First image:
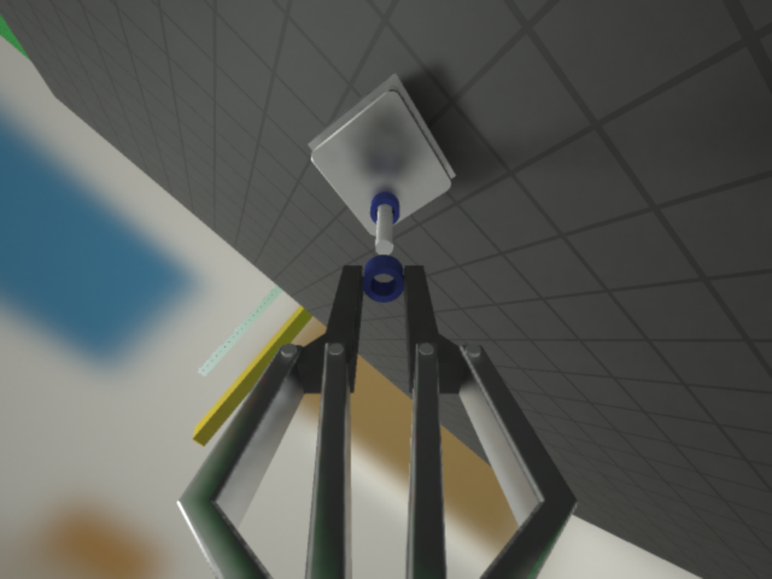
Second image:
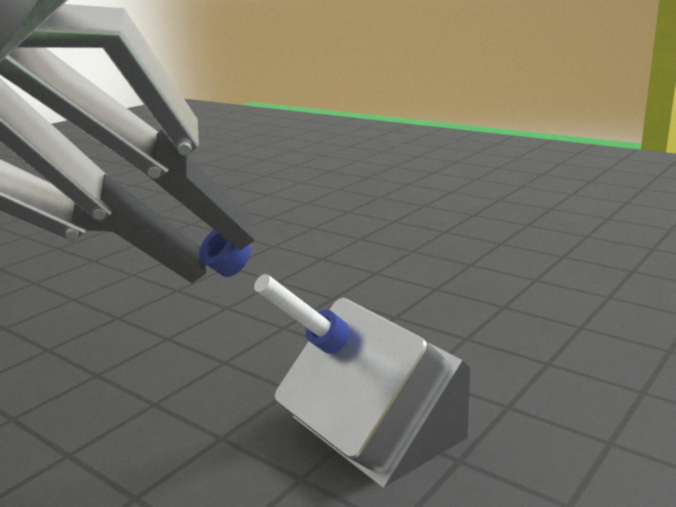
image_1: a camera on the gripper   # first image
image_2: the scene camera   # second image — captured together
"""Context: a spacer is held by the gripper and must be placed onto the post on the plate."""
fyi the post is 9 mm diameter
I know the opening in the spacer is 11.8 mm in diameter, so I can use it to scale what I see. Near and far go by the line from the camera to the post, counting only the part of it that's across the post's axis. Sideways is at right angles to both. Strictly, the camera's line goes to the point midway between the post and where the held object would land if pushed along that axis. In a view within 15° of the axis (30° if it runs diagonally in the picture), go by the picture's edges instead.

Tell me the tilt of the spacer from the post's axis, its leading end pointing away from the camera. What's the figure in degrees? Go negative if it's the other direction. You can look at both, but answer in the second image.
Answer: 2.3
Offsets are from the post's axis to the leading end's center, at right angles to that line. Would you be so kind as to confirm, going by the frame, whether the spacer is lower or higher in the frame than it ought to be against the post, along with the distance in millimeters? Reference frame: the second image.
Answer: Higher, 1.5 mm
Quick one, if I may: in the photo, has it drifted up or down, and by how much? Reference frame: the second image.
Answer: Up, 1.5 mm
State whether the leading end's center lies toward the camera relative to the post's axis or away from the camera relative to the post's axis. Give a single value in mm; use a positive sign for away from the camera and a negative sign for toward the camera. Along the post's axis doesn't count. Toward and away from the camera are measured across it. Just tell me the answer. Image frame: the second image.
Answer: 2.5
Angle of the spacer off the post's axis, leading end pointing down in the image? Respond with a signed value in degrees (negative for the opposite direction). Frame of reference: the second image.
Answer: -0.8
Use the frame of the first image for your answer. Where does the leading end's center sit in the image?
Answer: (383, 271)
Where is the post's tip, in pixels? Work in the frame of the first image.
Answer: (384, 248)
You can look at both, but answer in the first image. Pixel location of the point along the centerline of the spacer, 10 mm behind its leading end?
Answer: (383, 282)
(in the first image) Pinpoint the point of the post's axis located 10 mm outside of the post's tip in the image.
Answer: (384, 257)
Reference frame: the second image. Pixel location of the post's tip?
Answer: (262, 282)
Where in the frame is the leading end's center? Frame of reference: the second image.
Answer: (234, 258)
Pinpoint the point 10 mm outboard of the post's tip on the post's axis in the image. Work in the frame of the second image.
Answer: (247, 272)
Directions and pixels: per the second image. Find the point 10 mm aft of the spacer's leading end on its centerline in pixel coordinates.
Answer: (219, 247)
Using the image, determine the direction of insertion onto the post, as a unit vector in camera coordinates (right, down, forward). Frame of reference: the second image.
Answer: [0.57, 0.50, 0.66]
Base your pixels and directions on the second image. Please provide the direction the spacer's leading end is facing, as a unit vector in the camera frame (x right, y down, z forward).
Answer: [0.55, 0.47, 0.69]
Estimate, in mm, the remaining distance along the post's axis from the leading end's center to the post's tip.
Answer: 18.4 mm
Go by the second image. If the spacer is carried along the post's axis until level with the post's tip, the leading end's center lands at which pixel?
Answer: (261, 278)
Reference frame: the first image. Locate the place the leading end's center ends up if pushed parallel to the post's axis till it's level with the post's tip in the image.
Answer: (384, 253)
